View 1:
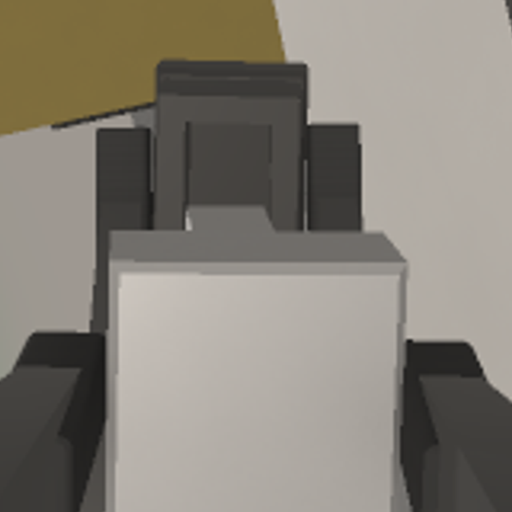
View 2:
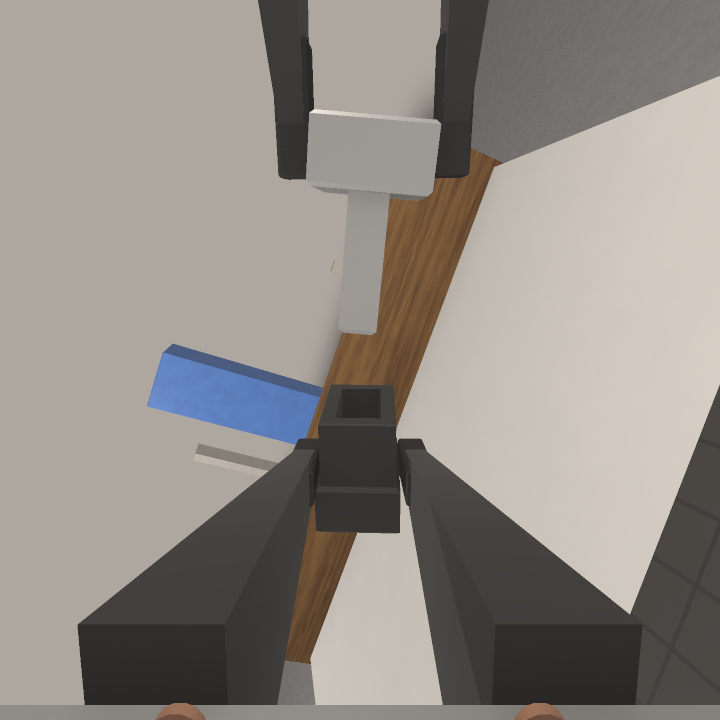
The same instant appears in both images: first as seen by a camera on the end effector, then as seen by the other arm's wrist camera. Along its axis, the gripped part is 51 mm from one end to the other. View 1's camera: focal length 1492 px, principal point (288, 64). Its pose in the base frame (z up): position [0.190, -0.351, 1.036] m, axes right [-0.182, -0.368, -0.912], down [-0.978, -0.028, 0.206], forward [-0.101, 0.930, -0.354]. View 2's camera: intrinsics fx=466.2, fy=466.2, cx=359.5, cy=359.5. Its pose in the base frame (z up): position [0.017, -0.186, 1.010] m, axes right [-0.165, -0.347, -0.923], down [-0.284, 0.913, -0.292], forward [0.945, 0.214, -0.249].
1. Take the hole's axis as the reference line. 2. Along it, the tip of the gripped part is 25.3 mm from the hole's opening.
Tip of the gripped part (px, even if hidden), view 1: (222, 282)
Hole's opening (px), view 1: (226, 202)
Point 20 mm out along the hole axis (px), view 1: (223, 231)
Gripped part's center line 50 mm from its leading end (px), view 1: (255, 406)
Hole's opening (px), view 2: (359, 402)
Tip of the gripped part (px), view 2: (358, 326)
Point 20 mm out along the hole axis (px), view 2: (359, 339)
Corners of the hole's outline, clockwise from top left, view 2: (342, 388), (380, 389), (380, 418), (335, 417)
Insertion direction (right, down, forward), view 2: [0.01, 0.96, 0.29]
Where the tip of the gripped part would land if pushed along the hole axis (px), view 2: (359, 409)
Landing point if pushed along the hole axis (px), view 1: (226, 240)
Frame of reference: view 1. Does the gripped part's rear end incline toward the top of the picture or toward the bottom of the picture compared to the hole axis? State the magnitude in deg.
0°
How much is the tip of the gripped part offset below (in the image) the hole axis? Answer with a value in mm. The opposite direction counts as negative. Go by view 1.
5.6
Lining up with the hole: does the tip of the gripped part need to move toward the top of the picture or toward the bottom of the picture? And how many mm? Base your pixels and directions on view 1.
Up, 5.6 mm
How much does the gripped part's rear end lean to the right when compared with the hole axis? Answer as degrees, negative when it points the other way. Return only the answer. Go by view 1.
5
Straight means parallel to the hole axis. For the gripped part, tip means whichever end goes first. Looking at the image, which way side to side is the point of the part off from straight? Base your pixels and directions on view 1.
Left
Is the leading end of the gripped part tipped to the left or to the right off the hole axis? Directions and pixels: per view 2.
Left
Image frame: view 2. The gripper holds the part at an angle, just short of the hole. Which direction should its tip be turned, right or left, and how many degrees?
Right, 5 degrees
